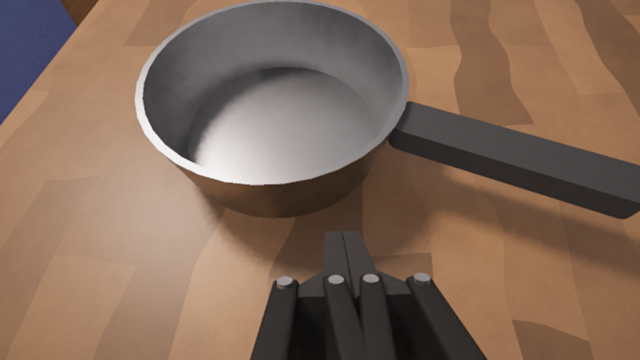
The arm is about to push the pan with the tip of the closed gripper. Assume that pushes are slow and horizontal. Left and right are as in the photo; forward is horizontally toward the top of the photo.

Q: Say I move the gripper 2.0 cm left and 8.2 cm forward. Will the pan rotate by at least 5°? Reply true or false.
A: false
